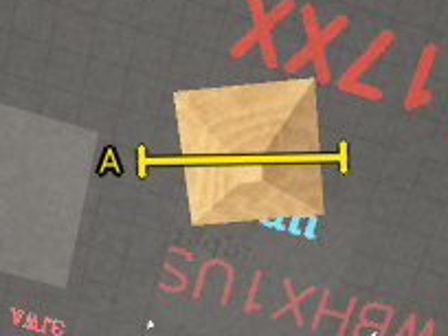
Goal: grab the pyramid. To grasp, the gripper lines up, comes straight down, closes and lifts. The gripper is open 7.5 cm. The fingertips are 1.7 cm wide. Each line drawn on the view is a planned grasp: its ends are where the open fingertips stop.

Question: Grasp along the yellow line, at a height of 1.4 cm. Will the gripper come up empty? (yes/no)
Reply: yes
